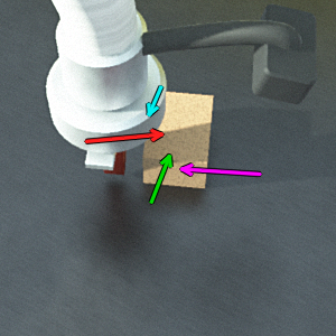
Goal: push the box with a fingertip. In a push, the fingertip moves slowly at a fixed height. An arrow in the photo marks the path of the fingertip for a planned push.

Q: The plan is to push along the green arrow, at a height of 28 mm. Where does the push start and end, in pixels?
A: From (151, 202) to (169, 156)

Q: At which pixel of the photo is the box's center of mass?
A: (178, 139)

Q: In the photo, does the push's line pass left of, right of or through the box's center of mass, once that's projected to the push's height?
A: Through it

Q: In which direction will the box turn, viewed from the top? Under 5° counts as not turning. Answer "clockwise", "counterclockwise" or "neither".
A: neither
